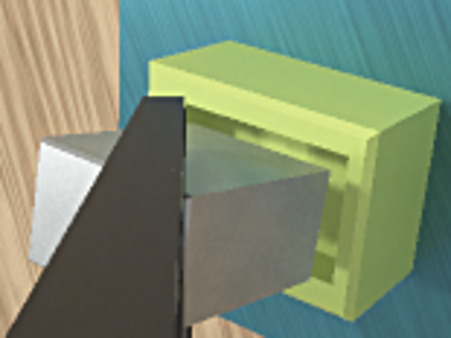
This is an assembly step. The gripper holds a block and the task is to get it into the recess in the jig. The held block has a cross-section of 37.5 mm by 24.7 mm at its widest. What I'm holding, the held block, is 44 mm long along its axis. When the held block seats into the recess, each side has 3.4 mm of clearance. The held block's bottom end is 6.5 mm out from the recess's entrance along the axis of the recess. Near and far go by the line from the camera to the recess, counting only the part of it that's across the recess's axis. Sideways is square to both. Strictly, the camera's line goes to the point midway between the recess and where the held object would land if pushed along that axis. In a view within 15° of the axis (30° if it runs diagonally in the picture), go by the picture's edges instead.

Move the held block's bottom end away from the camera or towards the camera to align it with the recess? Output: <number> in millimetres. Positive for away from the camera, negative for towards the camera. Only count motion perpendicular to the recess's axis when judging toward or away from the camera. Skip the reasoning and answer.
3
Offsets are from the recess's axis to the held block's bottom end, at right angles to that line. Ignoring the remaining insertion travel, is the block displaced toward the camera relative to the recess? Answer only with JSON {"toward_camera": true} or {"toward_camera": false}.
{"toward_camera": true}
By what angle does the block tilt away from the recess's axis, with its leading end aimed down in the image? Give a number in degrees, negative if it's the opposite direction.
10
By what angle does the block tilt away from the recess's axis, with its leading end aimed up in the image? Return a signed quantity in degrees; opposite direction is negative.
-10
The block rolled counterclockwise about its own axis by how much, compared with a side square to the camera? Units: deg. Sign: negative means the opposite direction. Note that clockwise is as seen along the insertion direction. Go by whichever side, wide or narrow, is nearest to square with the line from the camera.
-27
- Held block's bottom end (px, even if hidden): (252, 199)
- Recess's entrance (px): (257, 192)
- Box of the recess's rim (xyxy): [180, 102, 348, 285]
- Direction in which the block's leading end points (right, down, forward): [0.52, -0.12, 0.85]
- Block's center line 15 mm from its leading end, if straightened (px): (210, 221)
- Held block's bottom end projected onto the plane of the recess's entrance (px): (269, 190)
